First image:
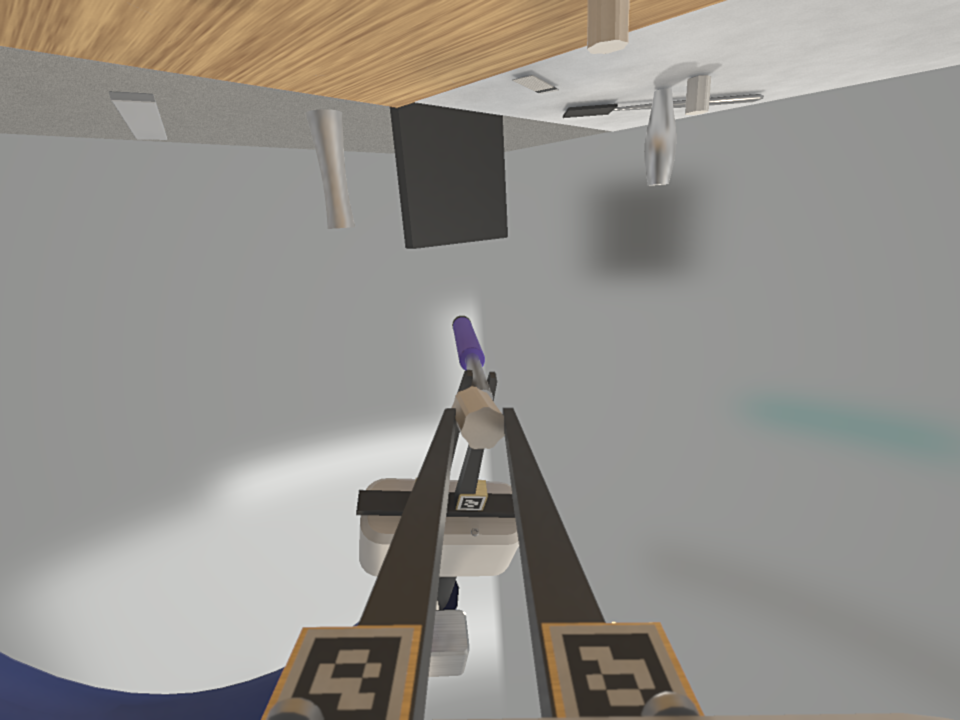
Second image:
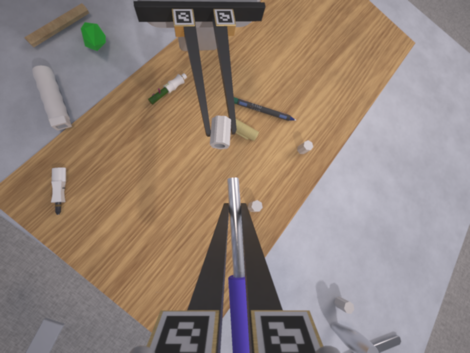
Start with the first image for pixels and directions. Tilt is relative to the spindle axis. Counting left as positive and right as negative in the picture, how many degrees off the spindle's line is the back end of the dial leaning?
-6.9°
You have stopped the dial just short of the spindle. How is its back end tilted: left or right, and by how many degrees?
Right, 6.9°
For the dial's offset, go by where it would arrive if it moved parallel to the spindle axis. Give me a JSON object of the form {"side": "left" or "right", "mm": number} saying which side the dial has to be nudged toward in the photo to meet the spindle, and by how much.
{"side": "right", "mm": 5.4}
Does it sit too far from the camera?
No.
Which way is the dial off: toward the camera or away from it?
Toward the camera, 8.8 mm.
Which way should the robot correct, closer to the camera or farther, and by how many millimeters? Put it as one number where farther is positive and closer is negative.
+8.8 mm
